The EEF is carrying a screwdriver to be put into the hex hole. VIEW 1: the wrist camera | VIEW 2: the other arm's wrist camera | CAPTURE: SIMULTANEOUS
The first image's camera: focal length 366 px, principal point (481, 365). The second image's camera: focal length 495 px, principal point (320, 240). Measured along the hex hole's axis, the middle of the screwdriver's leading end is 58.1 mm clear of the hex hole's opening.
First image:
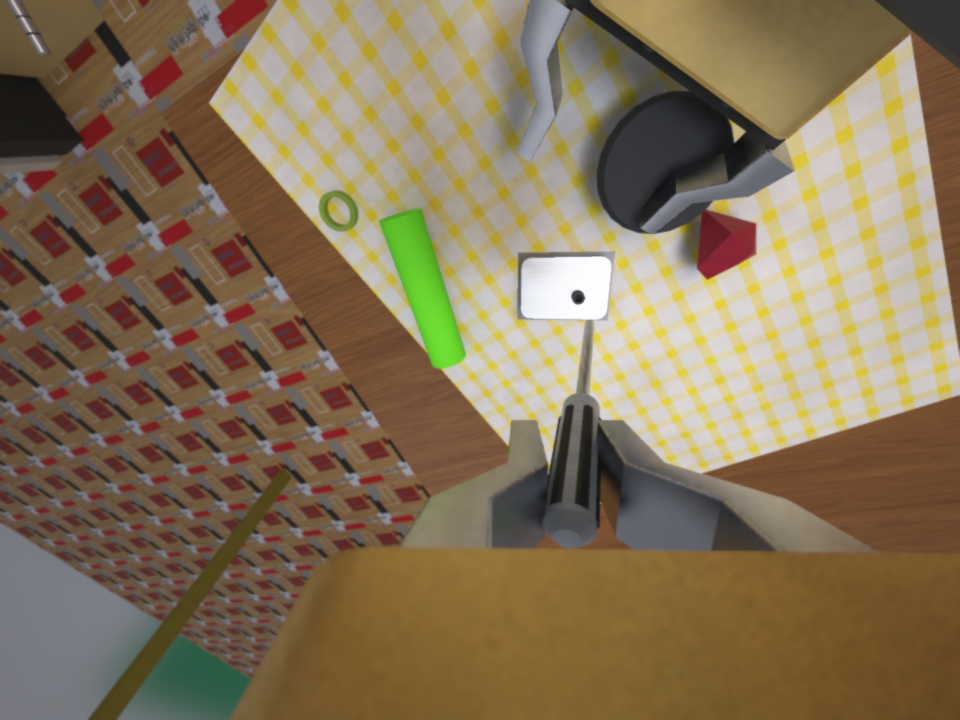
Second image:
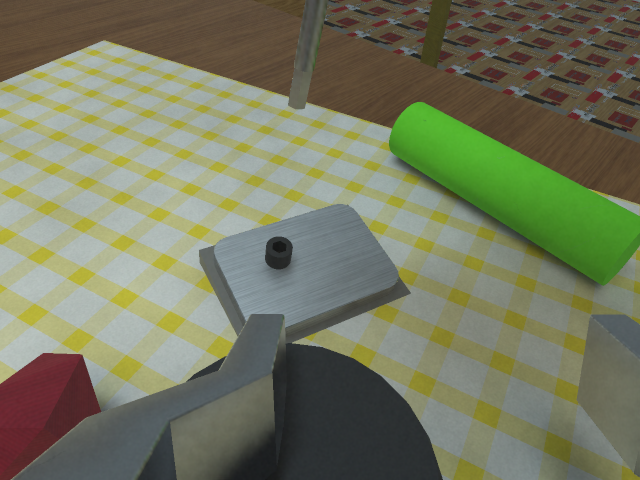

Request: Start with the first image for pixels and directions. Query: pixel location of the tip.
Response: (589, 322)
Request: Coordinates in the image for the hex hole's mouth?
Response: (578, 298)
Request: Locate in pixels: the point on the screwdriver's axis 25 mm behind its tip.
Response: (587, 343)
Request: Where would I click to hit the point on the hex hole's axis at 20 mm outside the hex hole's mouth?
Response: (581, 305)
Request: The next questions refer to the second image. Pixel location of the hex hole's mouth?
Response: (279, 246)
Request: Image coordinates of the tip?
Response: (296, 105)
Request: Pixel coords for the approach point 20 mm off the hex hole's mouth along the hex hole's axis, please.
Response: (284, 207)
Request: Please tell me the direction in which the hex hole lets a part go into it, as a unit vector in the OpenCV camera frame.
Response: [-0.14, 0.62, 0.77]
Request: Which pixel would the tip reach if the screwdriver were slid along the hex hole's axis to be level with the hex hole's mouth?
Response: (279, 246)
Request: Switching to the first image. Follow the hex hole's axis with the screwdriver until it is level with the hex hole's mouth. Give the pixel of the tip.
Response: (578, 298)
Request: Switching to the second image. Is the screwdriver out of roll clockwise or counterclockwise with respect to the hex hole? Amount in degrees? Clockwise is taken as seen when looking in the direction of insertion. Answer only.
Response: 0.4 degrees clockwise
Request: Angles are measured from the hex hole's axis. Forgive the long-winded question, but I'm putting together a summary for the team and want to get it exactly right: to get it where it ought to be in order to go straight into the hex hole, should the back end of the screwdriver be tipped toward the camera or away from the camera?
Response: Toward
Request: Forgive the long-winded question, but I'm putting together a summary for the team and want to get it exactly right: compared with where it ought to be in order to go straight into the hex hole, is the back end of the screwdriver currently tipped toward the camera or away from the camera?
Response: Away
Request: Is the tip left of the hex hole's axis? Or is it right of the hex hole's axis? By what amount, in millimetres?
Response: 0 mm
